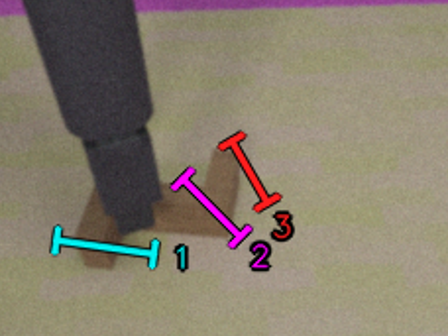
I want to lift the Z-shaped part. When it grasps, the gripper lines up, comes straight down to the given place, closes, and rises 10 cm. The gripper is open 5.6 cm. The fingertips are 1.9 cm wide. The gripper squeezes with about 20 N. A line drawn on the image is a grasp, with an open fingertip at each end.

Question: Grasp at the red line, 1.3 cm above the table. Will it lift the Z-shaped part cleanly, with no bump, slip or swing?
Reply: No
